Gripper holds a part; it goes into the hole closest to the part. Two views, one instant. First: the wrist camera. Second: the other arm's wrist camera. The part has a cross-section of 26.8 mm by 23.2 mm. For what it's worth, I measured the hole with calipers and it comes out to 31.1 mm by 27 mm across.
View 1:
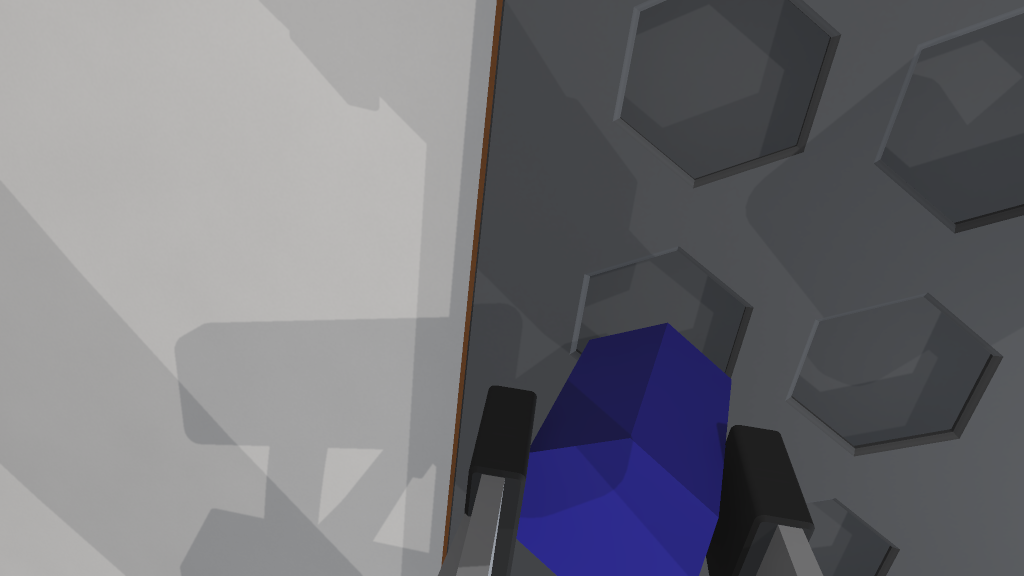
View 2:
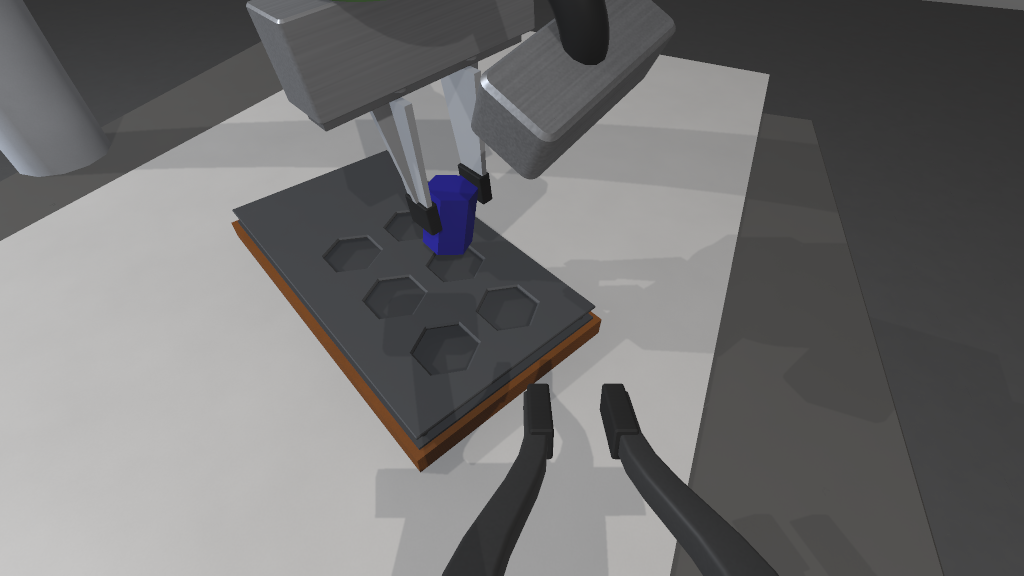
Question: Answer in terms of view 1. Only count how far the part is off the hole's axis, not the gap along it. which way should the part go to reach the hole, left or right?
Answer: right

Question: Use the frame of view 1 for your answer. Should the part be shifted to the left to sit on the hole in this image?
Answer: No

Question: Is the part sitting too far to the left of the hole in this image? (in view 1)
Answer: Yes

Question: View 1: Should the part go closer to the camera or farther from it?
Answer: Closer

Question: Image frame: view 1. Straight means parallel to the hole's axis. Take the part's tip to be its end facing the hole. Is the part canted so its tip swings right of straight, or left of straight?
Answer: Right

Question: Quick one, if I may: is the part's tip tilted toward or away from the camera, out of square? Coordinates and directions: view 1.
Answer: Away
